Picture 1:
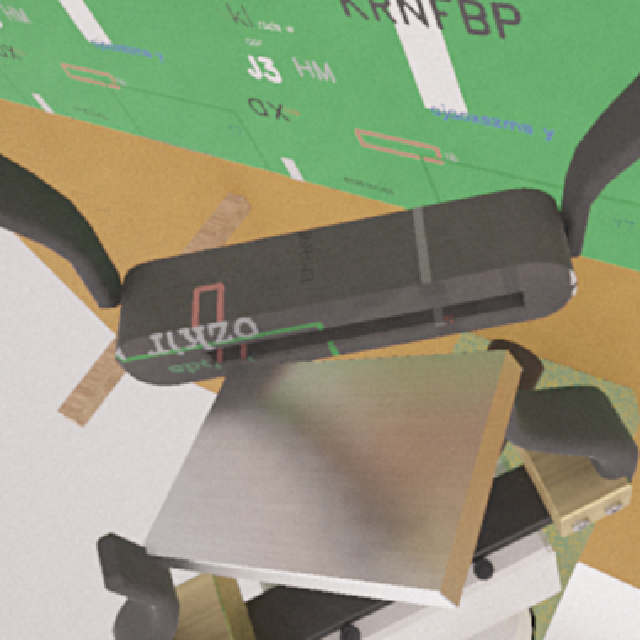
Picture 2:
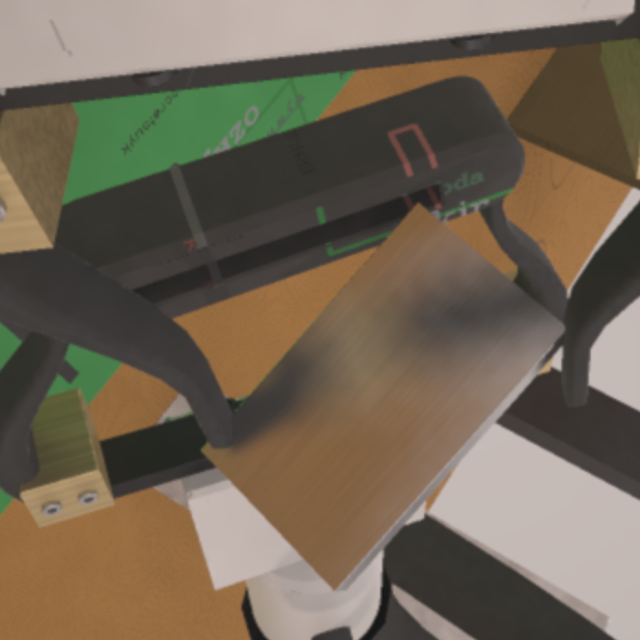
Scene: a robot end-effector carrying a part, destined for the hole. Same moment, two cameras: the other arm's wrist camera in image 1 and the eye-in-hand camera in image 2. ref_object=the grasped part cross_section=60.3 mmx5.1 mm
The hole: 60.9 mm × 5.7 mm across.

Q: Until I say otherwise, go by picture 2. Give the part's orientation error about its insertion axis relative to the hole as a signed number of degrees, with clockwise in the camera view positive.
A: -21.4°

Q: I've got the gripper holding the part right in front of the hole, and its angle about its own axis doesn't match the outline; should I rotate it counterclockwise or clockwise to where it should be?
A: Rotate it 21.4° clockwise.

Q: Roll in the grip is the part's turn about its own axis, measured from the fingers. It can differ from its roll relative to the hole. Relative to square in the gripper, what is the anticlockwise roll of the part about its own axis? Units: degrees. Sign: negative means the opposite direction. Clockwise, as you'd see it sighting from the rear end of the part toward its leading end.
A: 17.0

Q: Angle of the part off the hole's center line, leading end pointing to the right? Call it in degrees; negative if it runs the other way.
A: -21.8

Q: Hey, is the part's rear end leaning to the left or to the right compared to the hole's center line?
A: Right

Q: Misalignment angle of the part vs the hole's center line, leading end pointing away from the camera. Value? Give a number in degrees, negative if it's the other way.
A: -7.6

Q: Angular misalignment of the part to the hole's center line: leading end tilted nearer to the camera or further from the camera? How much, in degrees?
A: Nearer, 7.6 deg

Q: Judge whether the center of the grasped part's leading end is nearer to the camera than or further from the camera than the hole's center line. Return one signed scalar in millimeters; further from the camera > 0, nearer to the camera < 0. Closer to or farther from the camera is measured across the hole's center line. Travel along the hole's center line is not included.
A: 9

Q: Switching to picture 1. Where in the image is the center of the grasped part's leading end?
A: (361, 366)

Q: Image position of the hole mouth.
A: (364, 330)

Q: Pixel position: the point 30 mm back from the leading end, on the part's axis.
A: (296, 533)

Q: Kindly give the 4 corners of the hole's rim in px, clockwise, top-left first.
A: (204, 352), (523, 293), (525, 308), (215, 365)

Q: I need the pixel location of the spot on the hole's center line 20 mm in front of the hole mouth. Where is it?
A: (372, 430)

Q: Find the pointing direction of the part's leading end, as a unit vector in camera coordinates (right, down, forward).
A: [0.30, -0.76, 0.58]

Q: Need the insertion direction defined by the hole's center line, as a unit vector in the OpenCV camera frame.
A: [-0.10, -0.81, 0.58]

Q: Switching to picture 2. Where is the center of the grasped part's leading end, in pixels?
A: (313, 329)

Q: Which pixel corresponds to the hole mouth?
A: (288, 248)

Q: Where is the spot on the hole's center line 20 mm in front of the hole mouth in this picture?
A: (322, 331)

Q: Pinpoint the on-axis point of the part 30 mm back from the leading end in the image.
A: (427, 435)

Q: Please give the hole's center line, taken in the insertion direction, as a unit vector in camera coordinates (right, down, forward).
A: [-0.39, -0.78, 0.49]

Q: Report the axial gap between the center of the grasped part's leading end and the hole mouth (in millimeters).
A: 12 mm

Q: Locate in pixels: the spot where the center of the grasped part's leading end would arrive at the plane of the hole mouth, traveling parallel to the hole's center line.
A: (293, 280)

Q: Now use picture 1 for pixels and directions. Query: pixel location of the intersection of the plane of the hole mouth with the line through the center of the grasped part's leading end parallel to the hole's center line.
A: (356, 305)

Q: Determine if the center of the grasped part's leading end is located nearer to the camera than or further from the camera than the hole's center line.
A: Nearer

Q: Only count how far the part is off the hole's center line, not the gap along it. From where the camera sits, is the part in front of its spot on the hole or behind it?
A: in front
